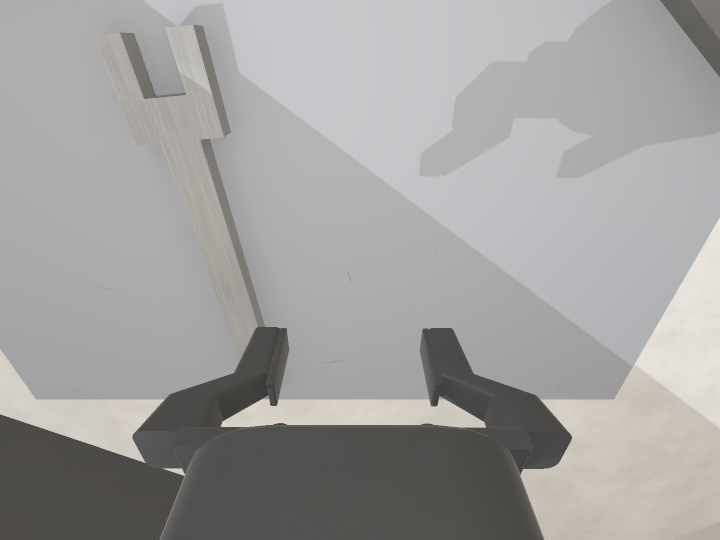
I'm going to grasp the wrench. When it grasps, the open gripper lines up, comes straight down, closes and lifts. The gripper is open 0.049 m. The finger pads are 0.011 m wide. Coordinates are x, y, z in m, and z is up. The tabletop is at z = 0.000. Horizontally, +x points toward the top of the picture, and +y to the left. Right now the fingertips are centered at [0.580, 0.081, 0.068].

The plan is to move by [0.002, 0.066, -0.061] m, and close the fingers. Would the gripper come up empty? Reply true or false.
false

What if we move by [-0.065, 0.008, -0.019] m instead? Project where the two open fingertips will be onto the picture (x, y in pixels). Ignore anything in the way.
[291, 407] and [387, 408]
